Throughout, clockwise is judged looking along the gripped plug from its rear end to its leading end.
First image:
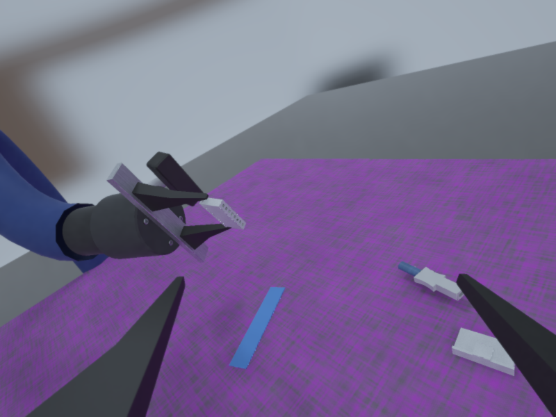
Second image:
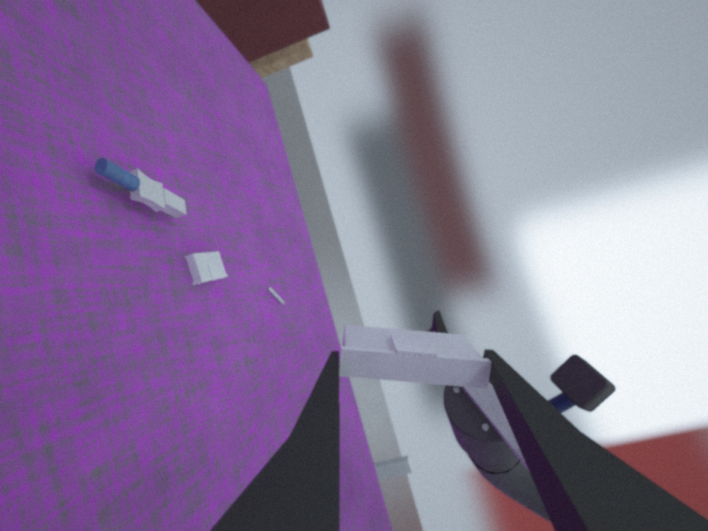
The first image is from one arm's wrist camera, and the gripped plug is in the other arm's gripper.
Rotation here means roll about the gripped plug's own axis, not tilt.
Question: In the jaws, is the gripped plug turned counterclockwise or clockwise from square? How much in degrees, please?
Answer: 5 degrees clockwise
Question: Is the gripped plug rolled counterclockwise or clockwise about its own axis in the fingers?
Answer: clockwise
